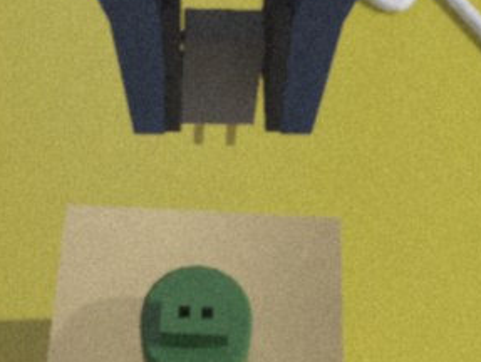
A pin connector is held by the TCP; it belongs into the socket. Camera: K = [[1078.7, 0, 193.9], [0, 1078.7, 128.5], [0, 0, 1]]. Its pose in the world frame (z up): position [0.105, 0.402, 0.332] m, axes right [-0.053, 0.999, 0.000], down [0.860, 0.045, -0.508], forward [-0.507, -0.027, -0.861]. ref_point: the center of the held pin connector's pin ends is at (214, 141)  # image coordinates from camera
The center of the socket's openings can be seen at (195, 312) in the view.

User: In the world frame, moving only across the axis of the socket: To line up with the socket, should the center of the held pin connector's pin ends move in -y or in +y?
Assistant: -y
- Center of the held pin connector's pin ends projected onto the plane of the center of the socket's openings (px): (208, 313)
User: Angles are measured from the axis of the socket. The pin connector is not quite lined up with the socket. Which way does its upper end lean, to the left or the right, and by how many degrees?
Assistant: To the right, 2°
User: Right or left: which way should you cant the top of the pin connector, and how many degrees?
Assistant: Left, 2 degrees
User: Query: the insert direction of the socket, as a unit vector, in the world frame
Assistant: [0.00, 0.00, -1.00]
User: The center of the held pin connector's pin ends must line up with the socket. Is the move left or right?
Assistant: Left
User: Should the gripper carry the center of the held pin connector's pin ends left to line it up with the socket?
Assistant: Yes
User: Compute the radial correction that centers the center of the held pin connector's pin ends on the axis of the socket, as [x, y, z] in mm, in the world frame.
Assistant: [-0.2, -3.0, 0.0]
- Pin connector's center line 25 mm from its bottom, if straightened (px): (216, 51)
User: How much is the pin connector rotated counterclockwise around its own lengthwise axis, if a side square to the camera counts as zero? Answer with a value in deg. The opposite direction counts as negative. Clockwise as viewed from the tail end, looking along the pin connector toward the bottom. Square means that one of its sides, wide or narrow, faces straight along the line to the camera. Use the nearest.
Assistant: 5
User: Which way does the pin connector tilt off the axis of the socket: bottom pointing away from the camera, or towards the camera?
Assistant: Towards
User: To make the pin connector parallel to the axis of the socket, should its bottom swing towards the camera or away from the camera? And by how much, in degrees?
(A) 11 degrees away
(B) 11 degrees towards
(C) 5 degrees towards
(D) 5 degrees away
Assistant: D
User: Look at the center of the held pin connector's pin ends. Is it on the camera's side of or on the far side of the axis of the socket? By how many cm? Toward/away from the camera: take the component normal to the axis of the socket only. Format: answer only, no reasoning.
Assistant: Camera's side, 0.03 cm
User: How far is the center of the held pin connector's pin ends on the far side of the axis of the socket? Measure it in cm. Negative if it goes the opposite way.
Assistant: -0.03
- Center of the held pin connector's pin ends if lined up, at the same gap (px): (195, 139)
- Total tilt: 6 degrees
